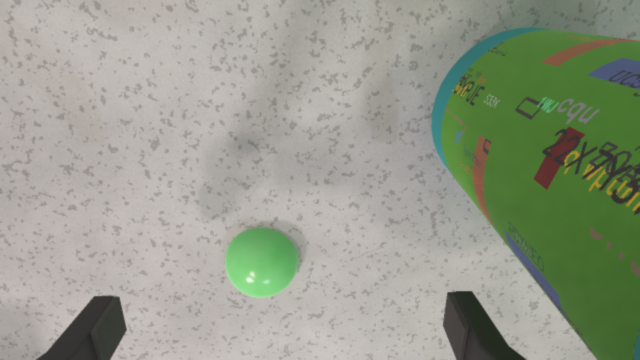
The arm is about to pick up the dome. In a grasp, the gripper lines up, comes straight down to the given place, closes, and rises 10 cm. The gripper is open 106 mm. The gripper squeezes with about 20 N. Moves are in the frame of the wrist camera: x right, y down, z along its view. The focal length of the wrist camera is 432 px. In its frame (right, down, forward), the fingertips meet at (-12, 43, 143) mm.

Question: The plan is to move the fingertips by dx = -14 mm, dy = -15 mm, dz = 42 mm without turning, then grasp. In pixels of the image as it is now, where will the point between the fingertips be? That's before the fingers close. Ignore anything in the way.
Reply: (259, 246)

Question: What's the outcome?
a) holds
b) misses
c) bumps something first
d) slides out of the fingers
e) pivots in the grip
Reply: d

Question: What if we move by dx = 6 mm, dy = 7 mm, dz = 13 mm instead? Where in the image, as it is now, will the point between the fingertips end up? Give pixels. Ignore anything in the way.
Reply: (305, 320)

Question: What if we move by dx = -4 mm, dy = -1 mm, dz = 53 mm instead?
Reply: (286, 272)

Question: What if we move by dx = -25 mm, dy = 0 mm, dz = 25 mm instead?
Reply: (225, 291)

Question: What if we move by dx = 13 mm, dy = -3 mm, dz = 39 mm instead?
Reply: (323, 276)

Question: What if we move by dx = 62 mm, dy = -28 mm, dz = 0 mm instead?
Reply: (473, 225)

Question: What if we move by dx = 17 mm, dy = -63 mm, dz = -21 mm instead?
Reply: (339, 111)
